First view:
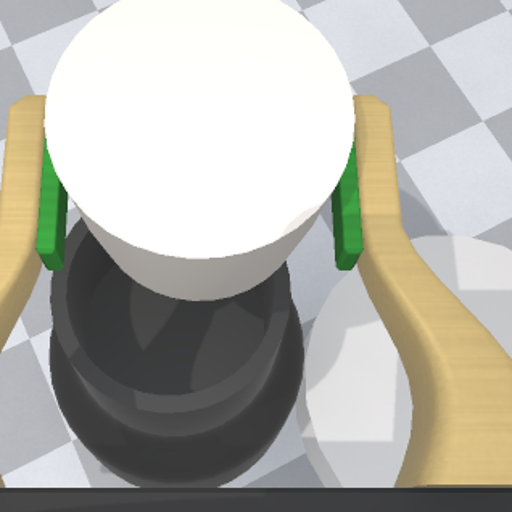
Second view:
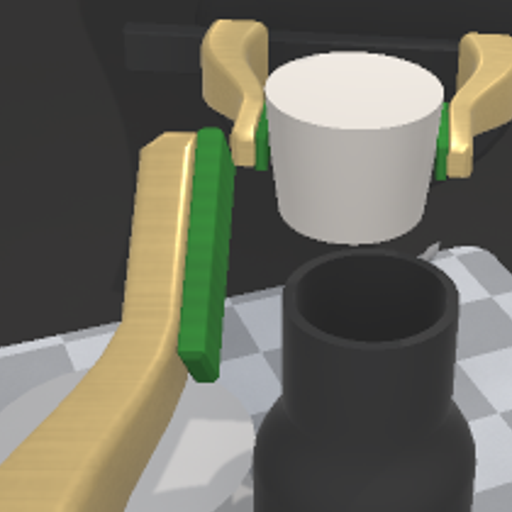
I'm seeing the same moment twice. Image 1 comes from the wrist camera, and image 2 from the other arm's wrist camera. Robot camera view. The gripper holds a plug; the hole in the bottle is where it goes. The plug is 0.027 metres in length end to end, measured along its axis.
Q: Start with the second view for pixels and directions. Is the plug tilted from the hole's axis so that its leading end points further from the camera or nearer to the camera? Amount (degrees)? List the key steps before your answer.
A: If it were straight, the plug would be seen about 59° from end-on
It's seen about 59° from end-on
Its tail end leans 59 - 59 = 0°
So: 0°
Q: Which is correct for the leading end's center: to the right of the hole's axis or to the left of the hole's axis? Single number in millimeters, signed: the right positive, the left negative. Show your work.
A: Leading end at (351, 205), hole at (371, 295)
Gap along the axis ≈ 26.8 mm
Pushed straight in, it lands at (348, 310)
Its miss has a component of 22.5 px to the left
Scale that way ≈ 4.49 px/mm
Offset = 22.5 / 4.49 = 5.0 mm
So: -5.0
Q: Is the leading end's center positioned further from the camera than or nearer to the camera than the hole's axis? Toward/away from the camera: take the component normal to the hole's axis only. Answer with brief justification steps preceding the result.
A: The second view: leading end at (351, 205), hole at (371, 295)
The first view: leading end at (199, 196), hole at (170, 288)
Let g be the gap along the axis, d the offset away from the second view's camera, and s the offset to the right in the second view
s ≈ -5.0 mm
In the second view it looks 18.8 mm out along the axis: 0.82 g + 0.57 d + 0.01 s = 18.8
In the first view it looks 12.4 mm out along the axis: 0.27 g - 0.96 d + 0.08 s = 12.4
Solving: g = 27.0 mm, d = -5.7 mm
So: nearer
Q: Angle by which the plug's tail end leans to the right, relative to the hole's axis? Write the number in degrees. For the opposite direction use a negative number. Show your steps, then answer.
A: Leading end at (351, 205)
20 mm back along its center line: (353, 121)
If it were straight, that would be at (353, 121)
The difference has a component of 0.0 px to the right
At about 4.92 px/mm, that's 0.0 / 4.92 = 0.0 mm
Its tail end leans asin(0.0 / 20) = 0° that way
So: 0
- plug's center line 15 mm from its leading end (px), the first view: (199, 153)
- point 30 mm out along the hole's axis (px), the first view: (164, 227)
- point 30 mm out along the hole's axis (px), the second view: (376, 180)
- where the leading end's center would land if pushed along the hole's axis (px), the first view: (199, 253)
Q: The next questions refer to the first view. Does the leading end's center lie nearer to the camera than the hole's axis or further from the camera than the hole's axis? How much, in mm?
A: 5.6 mm further
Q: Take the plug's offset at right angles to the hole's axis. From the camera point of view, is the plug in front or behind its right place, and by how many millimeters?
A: Behind, 5.6 mm
